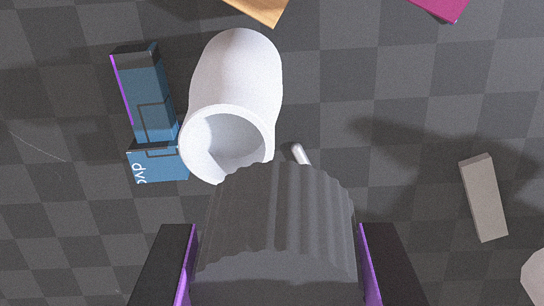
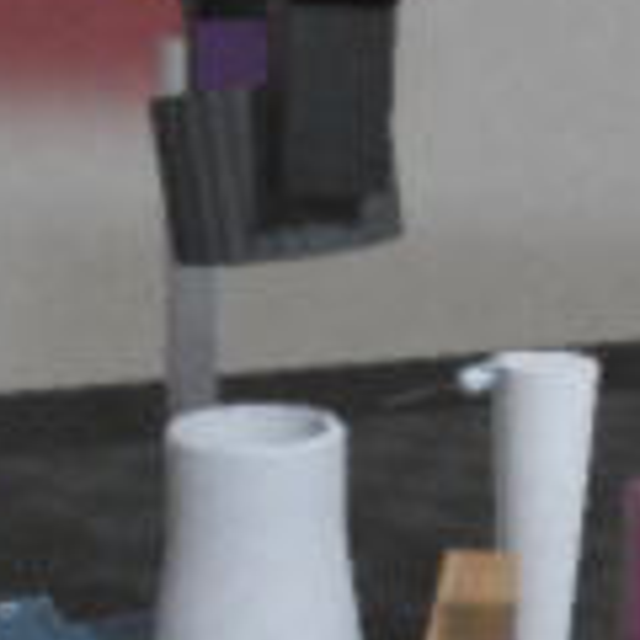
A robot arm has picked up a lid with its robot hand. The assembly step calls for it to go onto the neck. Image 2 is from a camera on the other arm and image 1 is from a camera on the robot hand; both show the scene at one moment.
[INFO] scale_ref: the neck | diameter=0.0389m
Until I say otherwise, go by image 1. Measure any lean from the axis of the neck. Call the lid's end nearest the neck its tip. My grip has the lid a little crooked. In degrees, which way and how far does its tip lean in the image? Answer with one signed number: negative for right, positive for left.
-2°
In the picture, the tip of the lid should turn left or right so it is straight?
left
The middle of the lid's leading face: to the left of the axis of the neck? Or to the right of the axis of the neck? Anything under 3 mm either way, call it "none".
right
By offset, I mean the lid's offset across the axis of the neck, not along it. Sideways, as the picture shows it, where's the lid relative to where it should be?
Too far right
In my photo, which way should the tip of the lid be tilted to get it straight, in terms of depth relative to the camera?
Away from the camera
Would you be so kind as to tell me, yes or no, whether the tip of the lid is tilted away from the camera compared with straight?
No
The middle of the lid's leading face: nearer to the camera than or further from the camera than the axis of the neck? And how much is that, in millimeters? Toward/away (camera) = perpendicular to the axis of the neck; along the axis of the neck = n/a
3 mm nearer
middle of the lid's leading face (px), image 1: (280, 215)
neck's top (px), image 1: (226, 148)
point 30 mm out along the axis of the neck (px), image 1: (217, 194)
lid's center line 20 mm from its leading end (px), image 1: (277, 268)
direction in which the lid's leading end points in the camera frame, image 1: [0.06, -0.63, 0.77]
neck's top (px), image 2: (256, 425)
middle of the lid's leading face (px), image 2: (289, 247)
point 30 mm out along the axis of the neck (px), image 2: (255, 291)
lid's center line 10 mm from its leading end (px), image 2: (282, 197)
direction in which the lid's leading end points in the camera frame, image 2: [0.11, 0.97, 0.23]
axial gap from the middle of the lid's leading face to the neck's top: 42 mm
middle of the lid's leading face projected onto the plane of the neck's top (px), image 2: (290, 450)
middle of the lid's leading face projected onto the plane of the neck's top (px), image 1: (279, 147)
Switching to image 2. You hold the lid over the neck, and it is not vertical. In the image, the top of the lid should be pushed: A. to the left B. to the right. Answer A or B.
B
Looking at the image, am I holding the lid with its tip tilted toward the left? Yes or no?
No
